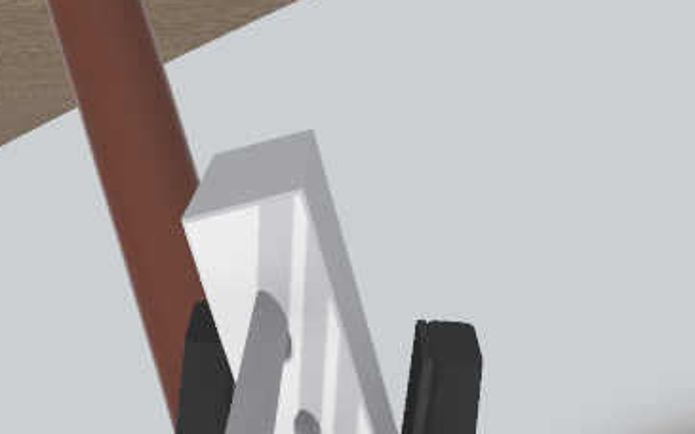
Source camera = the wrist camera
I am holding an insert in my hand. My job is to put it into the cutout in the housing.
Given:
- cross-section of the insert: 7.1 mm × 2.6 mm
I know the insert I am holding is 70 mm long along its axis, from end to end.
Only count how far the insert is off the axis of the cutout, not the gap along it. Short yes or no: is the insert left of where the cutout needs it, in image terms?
Yes

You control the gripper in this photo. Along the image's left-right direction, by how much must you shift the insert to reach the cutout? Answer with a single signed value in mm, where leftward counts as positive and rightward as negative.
-1 mm

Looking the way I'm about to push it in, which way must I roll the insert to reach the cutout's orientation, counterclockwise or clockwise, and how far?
Clockwise, 16°.

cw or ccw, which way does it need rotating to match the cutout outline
cw

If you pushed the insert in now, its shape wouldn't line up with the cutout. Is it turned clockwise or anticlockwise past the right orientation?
It's turned anticlockwise past it.

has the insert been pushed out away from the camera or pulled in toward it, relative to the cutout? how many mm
pulled in toward the camera, 4 mm
